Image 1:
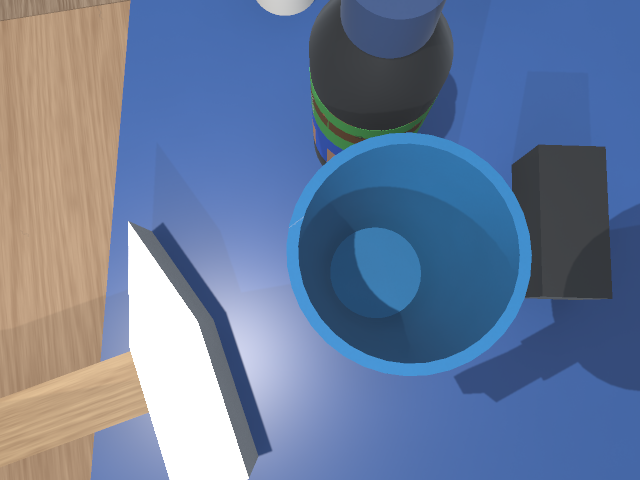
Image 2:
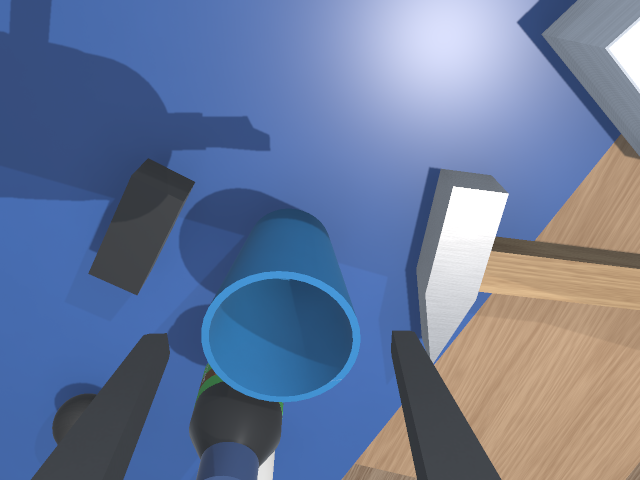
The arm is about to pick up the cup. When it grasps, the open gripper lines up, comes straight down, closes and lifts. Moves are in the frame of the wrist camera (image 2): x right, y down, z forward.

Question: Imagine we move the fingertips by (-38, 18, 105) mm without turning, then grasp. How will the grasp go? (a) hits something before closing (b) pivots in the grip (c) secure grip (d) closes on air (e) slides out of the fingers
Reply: c

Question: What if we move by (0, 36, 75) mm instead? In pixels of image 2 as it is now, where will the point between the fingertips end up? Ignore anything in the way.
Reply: (293, 392)

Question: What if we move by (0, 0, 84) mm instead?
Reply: (294, 304)

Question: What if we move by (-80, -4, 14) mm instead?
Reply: (18, 318)

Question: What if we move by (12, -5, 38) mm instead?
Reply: (324, 306)
